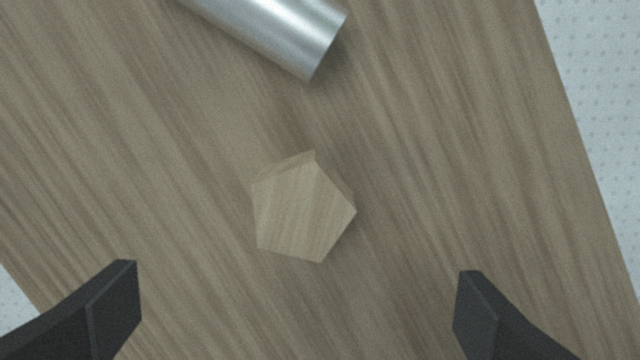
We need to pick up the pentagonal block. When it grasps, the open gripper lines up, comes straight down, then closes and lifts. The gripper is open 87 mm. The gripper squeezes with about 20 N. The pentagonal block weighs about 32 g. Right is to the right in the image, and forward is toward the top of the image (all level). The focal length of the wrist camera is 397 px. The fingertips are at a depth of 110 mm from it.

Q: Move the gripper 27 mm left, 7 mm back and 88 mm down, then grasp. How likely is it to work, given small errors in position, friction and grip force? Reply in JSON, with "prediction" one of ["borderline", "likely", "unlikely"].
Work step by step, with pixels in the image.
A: Open fingertips: [165, 208] and [341, 214]
Their height above the table: 19 mm
Way in: a finger hits the pentagonal block at [342, 231].
Answer: {"prediction": "unlikely"}

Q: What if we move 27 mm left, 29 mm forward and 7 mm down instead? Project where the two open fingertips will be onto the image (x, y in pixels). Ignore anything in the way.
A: [41, 182] and [358, 192]

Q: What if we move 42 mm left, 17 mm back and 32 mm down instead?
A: [67, 285] and [306, 293]

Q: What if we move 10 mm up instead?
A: [122, 311] and [468, 322]

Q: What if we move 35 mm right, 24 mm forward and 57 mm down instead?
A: [285, 161] and [502, 168]

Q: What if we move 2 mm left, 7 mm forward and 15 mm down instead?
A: [152, 243] and [435, 252]

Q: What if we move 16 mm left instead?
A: [80, 289] and [395, 299]
